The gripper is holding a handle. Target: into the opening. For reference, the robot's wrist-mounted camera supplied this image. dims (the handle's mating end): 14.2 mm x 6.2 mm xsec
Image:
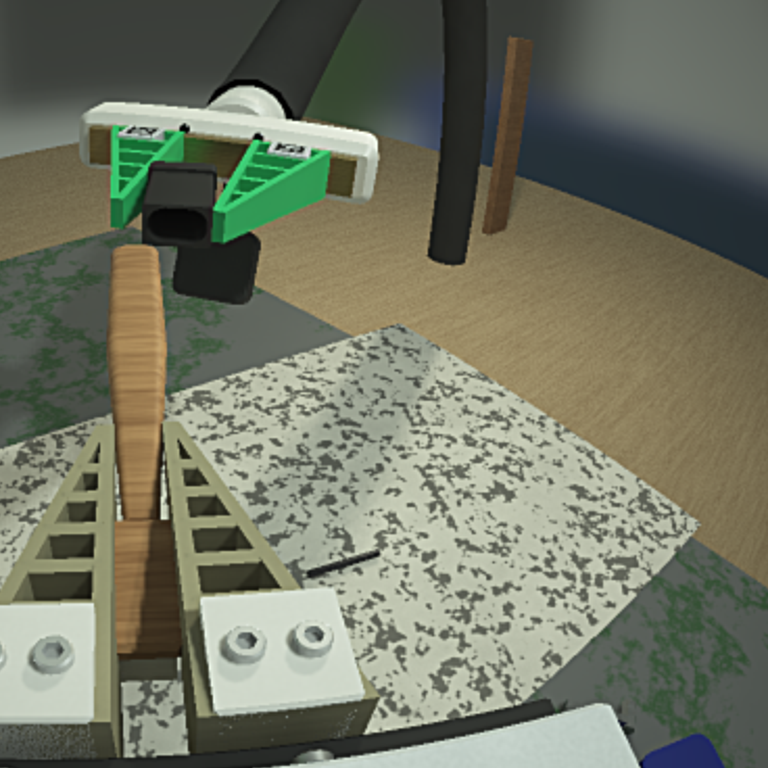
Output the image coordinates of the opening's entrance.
(177, 226)
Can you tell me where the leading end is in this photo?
(134, 250)
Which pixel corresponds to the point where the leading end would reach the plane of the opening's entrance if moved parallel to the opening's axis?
(142, 220)
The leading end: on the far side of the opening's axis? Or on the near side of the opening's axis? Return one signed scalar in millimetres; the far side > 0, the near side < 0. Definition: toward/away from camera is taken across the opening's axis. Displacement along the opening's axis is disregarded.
0.0
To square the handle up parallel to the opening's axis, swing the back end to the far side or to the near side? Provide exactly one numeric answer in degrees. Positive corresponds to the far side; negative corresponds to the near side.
+1
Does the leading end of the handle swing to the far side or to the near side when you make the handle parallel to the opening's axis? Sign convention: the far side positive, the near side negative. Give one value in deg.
-1
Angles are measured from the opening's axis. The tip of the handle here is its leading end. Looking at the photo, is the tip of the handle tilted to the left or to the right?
To the left.
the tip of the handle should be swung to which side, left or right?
right
